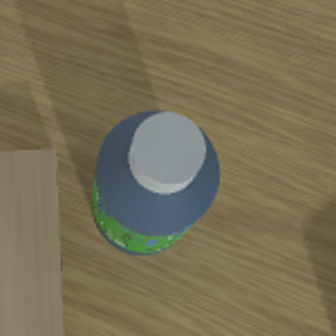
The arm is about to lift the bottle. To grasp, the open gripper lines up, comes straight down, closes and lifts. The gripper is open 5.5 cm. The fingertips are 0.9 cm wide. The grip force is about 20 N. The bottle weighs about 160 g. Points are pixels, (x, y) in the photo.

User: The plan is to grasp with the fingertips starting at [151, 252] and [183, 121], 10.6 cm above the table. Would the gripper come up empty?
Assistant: No.
